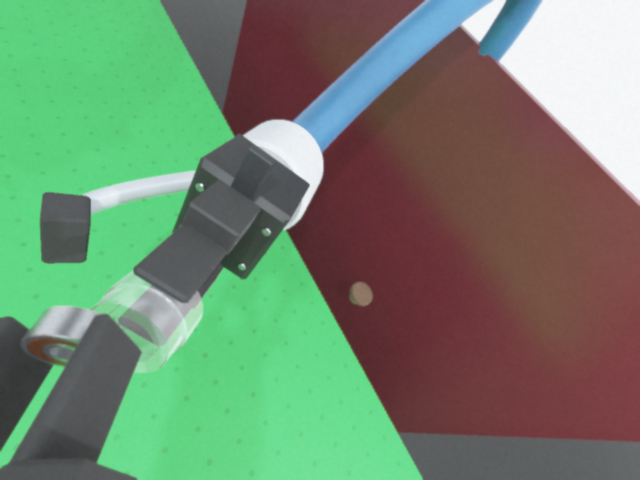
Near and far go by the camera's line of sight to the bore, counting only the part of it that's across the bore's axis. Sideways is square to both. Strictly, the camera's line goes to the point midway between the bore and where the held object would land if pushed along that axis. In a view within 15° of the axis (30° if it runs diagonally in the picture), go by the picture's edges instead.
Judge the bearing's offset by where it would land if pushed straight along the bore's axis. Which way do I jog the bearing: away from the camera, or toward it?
away
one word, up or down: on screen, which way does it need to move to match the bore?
down
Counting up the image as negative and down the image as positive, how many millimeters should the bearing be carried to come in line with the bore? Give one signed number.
+12.3 mm
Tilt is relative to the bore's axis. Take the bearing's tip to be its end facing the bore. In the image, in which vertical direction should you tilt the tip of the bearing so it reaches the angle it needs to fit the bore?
Down
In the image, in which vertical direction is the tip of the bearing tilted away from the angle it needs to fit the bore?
Up
